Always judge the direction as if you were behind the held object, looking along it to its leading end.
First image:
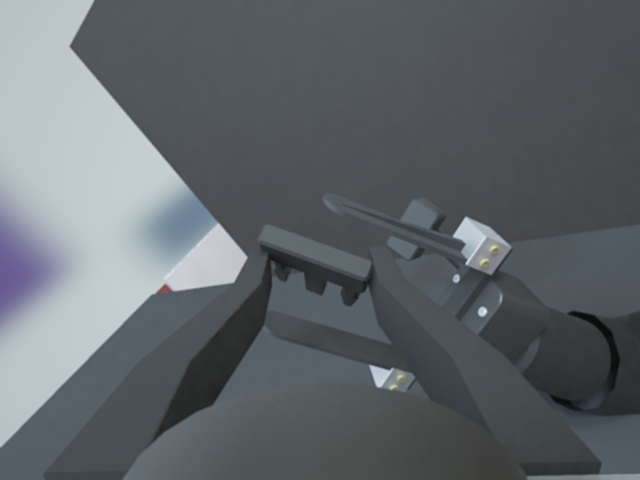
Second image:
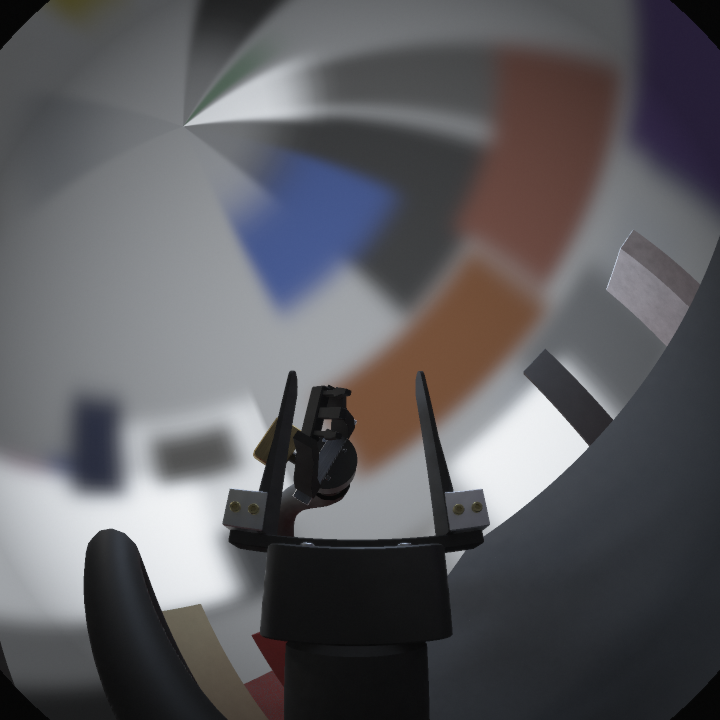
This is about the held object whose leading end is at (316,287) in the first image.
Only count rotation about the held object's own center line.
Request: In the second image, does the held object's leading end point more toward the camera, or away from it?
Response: Toward

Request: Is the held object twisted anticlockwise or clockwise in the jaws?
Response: Clockwise

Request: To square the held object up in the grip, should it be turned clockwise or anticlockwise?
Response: Anticlockwise
